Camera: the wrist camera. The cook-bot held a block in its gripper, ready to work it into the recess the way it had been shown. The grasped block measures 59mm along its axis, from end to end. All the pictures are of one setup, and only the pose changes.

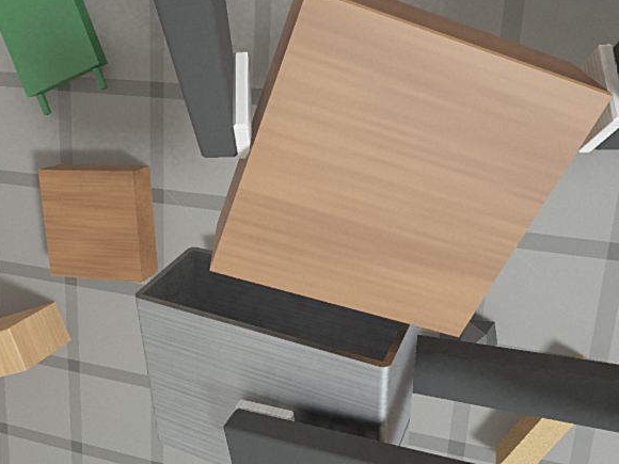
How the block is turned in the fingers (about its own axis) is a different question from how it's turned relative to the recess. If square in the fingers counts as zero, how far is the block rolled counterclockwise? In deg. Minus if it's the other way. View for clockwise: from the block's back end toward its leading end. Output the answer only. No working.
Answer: -1
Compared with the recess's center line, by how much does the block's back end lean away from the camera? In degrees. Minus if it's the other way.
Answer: -3
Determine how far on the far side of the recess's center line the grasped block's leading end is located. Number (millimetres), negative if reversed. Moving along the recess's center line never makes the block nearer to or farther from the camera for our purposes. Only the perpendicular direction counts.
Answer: -8.2
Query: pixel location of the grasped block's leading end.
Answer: [334, 280]
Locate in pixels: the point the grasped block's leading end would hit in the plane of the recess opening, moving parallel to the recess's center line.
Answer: [334, 318]
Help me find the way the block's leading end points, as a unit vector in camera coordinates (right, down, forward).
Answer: [-0.32, 0.82, 0.48]

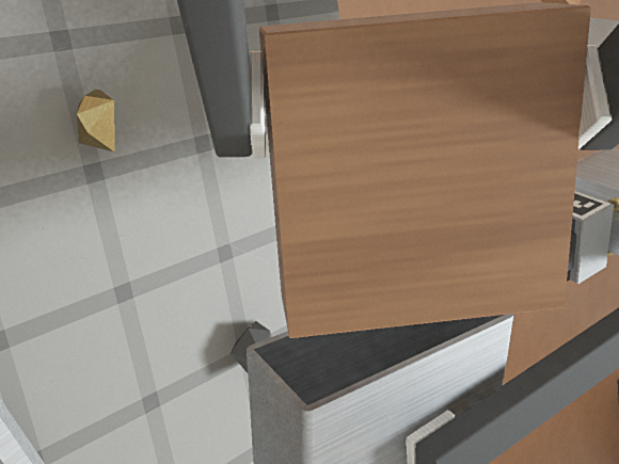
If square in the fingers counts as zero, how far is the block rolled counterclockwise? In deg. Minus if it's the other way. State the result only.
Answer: 4
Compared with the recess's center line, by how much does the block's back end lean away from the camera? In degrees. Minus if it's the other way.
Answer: 4
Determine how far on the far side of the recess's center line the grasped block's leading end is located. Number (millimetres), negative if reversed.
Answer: -15.1
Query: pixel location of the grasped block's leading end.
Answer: [415, 303]
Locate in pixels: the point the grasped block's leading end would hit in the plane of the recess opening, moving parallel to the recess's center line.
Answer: [410, 373]
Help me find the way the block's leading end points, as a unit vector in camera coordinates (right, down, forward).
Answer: [0.08, 0.94, 0.34]

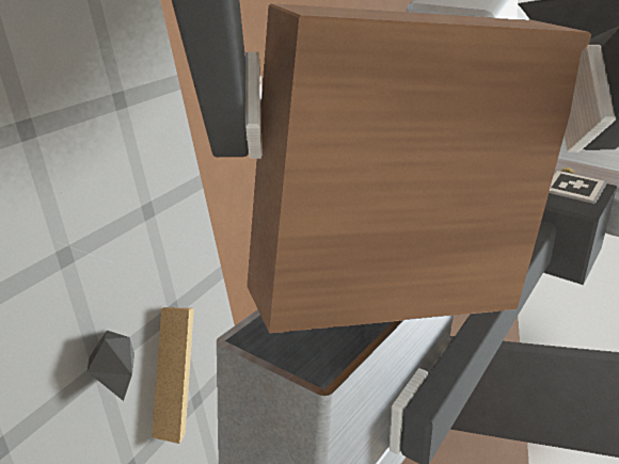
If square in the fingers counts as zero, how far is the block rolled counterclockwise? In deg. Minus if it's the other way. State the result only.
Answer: 16
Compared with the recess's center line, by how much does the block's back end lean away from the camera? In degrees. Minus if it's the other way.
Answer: 2
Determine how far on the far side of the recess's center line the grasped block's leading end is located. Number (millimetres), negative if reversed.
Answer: -3.6
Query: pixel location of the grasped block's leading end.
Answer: [382, 299]
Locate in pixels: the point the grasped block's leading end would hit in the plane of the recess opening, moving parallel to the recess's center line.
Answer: [381, 307]
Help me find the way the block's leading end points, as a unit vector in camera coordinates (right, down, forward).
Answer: [-0.09, 0.92, 0.39]

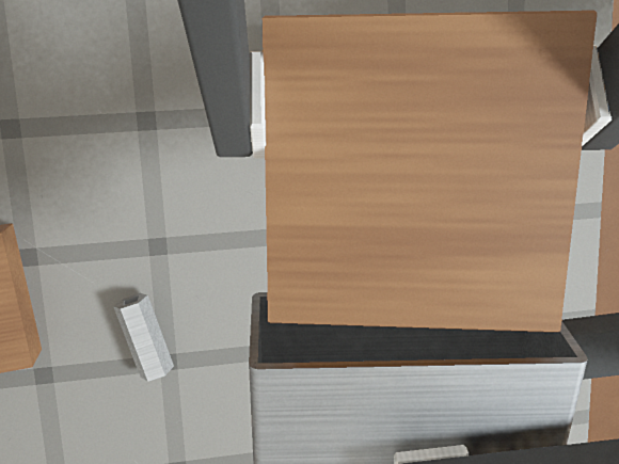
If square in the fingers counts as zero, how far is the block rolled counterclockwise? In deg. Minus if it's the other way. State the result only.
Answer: -6
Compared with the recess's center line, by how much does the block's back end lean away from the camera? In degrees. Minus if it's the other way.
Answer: 10
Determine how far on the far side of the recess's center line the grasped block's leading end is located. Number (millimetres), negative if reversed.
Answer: 0.9
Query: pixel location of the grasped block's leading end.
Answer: [406, 309]
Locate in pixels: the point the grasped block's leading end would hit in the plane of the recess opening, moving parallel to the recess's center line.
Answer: [405, 321]
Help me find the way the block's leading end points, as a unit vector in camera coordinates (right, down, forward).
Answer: [0.01, 0.96, 0.27]

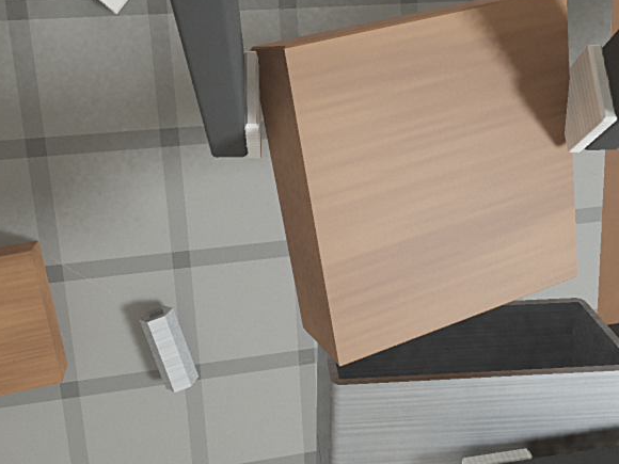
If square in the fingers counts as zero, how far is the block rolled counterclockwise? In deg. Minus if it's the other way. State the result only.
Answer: 20
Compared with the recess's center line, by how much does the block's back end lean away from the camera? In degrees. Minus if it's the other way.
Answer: 4
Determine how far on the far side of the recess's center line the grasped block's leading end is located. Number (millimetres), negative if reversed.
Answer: -5.8
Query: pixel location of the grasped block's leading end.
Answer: [440, 303]
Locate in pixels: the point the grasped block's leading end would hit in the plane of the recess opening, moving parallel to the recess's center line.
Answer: [435, 347]
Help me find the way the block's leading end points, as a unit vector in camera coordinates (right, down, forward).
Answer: [0.18, 0.94, 0.30]

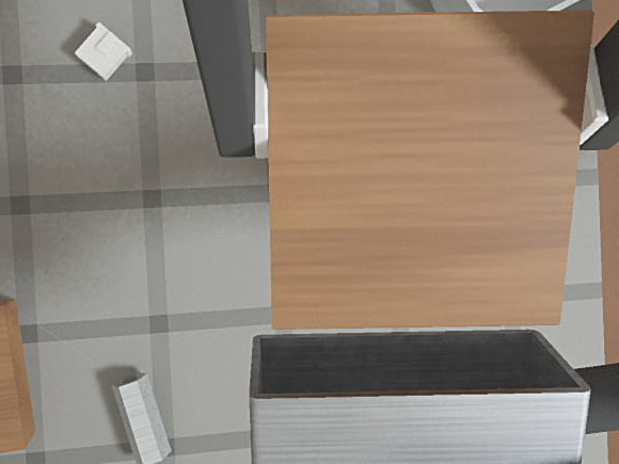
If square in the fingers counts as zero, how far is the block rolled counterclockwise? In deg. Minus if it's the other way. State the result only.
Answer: 0
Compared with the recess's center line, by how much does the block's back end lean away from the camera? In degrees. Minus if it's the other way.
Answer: 0
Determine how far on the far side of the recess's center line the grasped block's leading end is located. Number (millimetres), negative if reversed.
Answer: 2.2
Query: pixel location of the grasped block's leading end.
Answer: [406, 309]
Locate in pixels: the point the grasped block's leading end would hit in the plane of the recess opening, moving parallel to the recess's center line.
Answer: [404, 355]
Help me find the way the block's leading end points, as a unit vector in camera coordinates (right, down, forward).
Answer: [0.01, 0.97, 0.26]

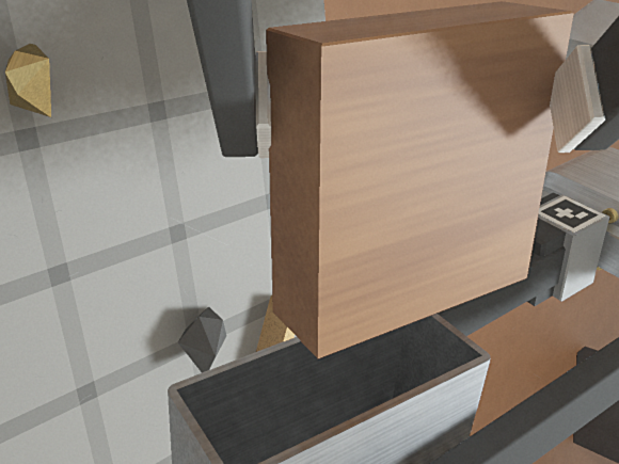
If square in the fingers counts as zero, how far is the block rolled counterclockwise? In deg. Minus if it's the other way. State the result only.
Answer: 29
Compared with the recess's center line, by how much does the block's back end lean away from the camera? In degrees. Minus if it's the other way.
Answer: 2
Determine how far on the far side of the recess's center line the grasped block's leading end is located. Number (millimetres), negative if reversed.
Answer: 16.1
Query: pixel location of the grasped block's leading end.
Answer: [404, 295]
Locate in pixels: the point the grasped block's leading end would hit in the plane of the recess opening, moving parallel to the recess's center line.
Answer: [398, 332]
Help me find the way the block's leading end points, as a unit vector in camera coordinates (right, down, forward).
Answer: [0.02, 0.90, 0.43]

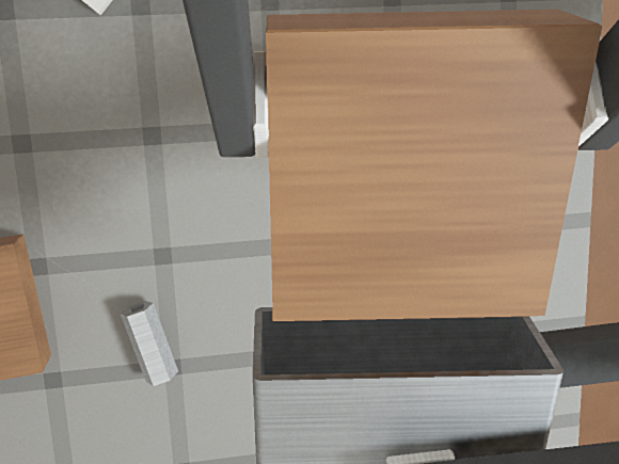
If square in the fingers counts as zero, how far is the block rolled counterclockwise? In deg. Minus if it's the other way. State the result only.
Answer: 0
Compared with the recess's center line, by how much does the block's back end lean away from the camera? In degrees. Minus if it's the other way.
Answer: 0
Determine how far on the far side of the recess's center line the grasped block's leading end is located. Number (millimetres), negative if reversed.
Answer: 0.0
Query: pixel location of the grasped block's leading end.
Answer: [400, 296]
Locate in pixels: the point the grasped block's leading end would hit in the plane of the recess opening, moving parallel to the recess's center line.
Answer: [397, 338]
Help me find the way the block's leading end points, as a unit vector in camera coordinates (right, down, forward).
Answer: [0.02, 0.90, 0.43]
